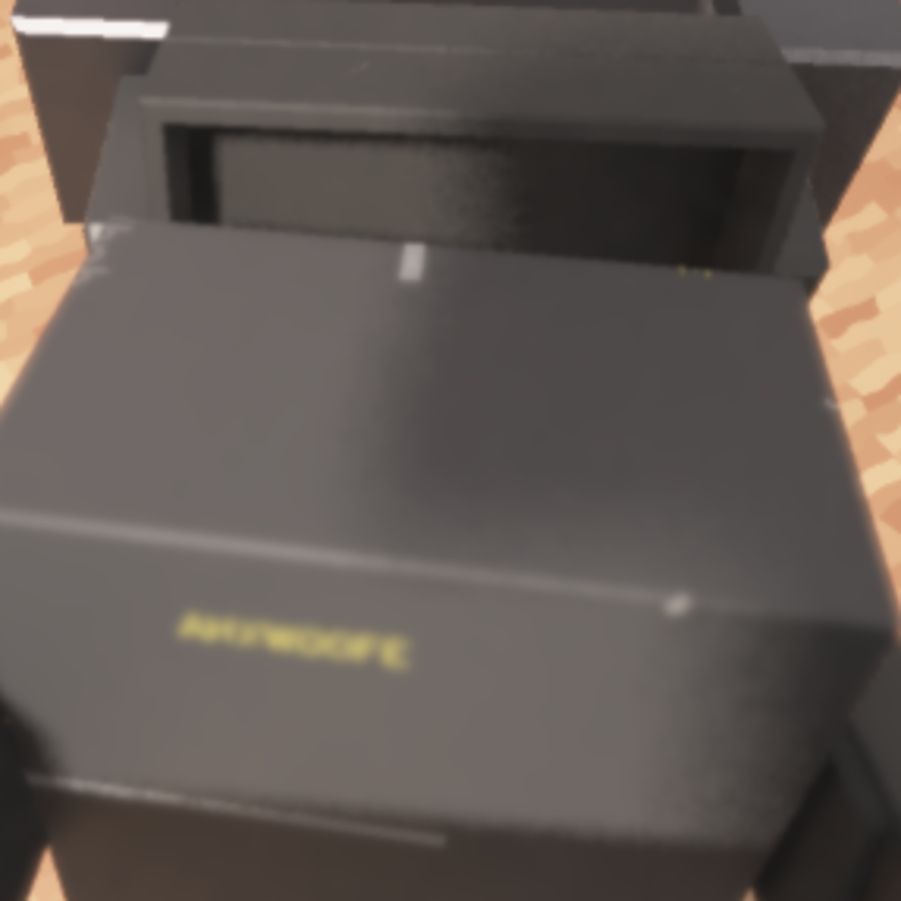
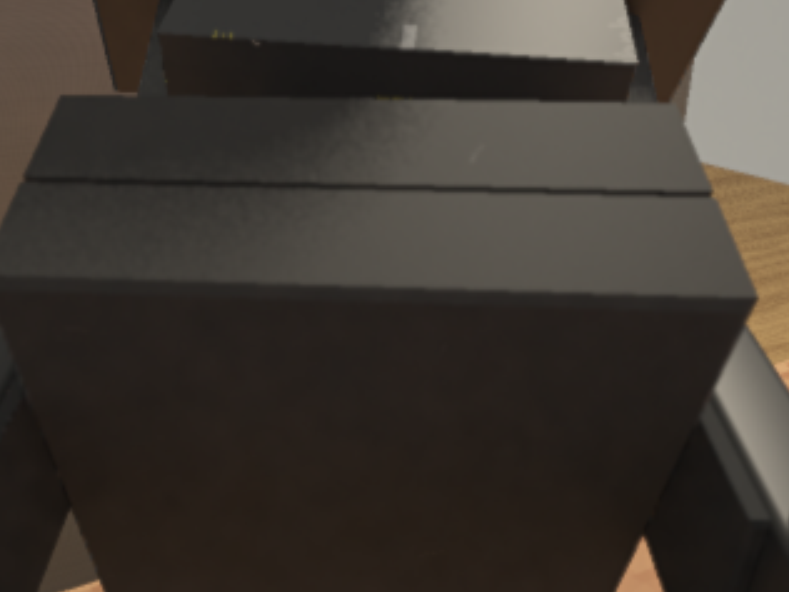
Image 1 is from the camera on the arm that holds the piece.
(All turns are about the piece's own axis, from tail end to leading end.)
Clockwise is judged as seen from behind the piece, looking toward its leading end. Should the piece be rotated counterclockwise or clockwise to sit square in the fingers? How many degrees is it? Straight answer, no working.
counterclockwise, 3°
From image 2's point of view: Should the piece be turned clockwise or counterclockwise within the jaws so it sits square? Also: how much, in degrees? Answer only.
clockwise, 3°
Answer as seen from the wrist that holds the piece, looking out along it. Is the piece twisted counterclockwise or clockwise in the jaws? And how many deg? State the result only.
clockwise, 3°
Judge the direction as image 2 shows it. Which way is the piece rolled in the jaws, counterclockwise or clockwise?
counterclockwise
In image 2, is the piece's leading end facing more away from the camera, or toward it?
toward
